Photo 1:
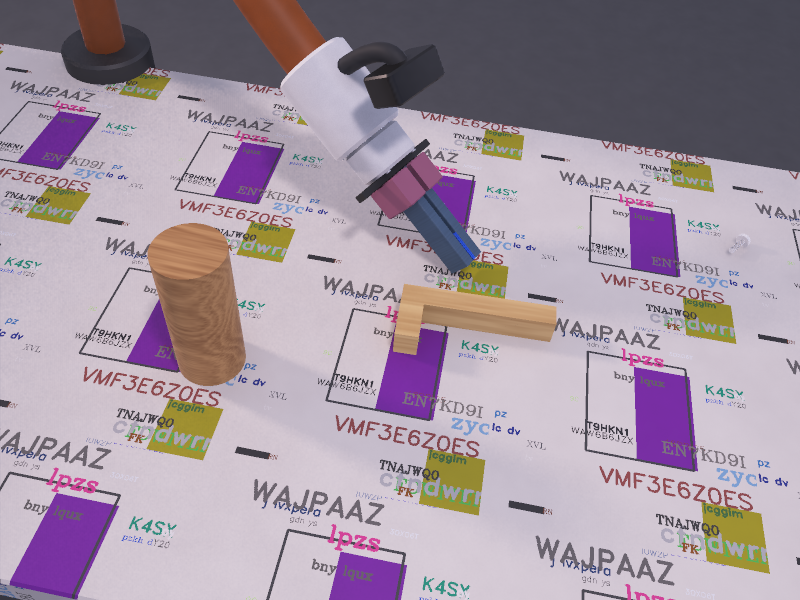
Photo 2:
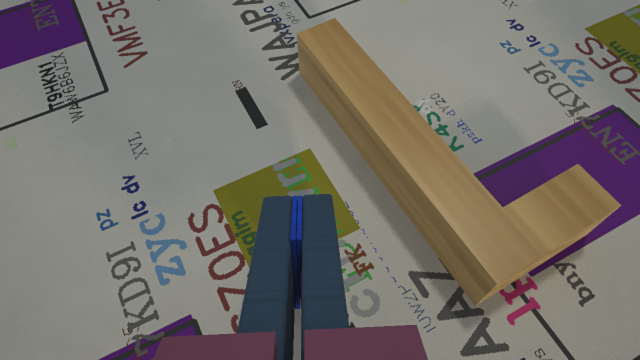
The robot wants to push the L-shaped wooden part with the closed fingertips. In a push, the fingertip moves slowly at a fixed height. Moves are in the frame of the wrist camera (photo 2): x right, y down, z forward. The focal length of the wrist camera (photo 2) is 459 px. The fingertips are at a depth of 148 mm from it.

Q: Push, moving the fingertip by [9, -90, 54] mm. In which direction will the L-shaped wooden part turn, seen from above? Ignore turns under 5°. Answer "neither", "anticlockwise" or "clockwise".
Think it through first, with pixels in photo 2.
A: The push goes from [299, 227] to [325, 10].
In photo 2, it goes mostly up.
The center of mass is at [426, 160]. Projected to the push's height, it's at [428, 153].
The push's line passes left of the center of mass.
Pushing up, left of the center of mass, turns it clockwise.
Answer: clockwise
